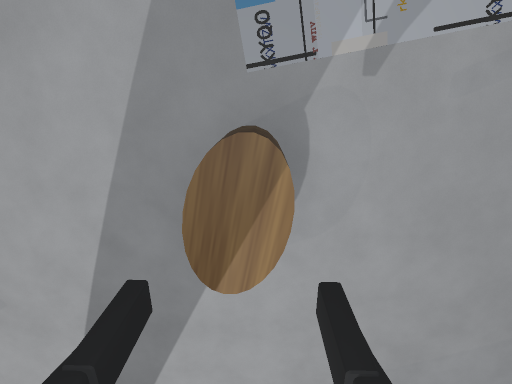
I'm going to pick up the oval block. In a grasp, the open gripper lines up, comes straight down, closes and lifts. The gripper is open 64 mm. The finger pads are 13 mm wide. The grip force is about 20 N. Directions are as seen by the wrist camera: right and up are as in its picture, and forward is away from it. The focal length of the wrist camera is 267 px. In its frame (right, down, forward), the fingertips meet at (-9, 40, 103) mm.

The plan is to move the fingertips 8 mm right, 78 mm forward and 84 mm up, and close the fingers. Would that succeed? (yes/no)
no

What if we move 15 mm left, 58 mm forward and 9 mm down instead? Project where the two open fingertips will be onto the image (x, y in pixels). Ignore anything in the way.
(163, 273) and (269, 274)

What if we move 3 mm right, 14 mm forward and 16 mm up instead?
(169, 248) and (316, 249)
